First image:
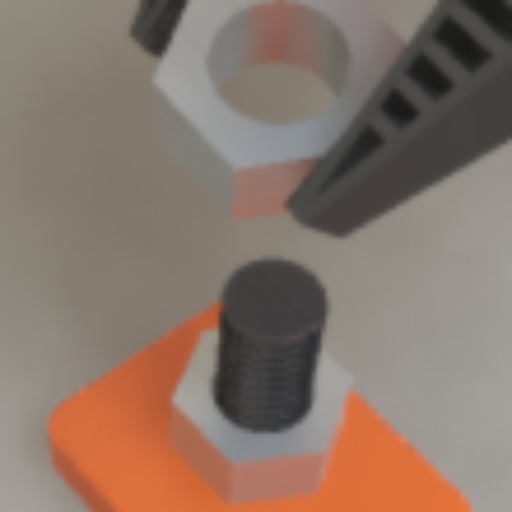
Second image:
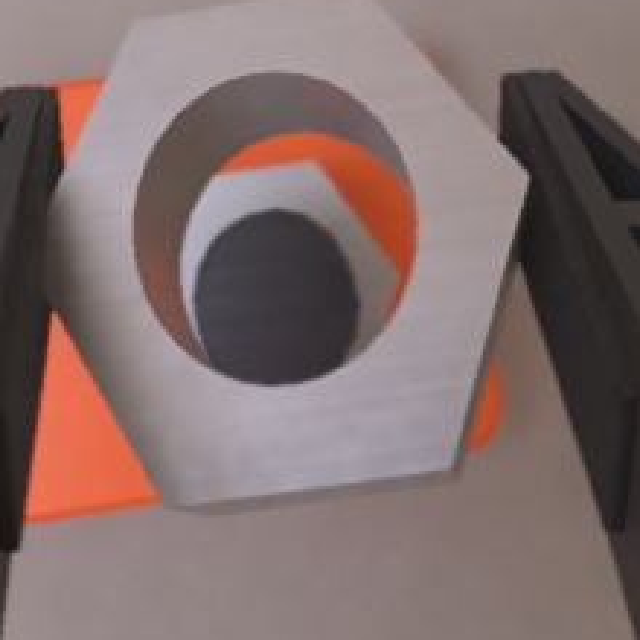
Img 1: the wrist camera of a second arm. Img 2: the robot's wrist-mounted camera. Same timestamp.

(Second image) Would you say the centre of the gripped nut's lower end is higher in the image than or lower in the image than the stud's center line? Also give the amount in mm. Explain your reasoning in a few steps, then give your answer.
Leading end at (303, 263), stud at (276, 302)
Gap along the axis ≈ 37.9 mm
Pushed straight on, it lands at (281, 262)
Its miss has a component of 39.5 px toward the top of the picture
Scale that way ≈ 12.15 px/mm
Offset = 39.5 / 12.15 = 3.3 mm
Answer: 3.3 mm higher
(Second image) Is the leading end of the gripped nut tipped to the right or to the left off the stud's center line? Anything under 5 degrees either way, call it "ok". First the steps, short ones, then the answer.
Leading end at (303, 263)
10 mm back along its center line: (281, 231)
If it were straight, that would be at (313, 263)
The difference has a component of 30.6 px to the left
At about 16.87 px/mm, that's 30.6 / 16.87 = 1.8 mm
Its rear end leans asin(1.8 / 10) = 10° that way, so its leading end points to the right
Answer: Right
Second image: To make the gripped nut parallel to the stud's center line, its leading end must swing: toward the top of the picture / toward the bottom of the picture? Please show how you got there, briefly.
Leading end at (303, 263)
10 mm back along its center line: (281, 231)
If it were straight, that would be at (313, 263)
The difference has a component of 32.9 px toward the top of the picture
At about 18.92 px/mm, that's 32.9 / 18.92 = 1.7 mm
Its rear end leans asin(1.7 / 10) = 10° that way, so its leading end points toward the bottom of the picture
Answer: Up
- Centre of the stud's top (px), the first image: (275, 297)
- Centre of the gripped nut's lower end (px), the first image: (275, 121)
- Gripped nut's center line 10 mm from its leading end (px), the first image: (278, 78)
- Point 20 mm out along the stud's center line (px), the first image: (287, 208)
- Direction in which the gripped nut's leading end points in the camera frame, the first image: [0.05, 0.34, 0.94]
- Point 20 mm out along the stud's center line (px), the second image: (285, 309)
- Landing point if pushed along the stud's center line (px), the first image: (254, 304)
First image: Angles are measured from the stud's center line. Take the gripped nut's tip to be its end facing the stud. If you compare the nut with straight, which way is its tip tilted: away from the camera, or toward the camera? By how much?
Away from the camera, 15 degrees
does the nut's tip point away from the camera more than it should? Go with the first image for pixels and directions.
yes
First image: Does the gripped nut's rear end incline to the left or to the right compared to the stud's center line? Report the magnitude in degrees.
1 degree left
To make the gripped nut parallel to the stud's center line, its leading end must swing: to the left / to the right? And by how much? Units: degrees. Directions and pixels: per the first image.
1 degree left
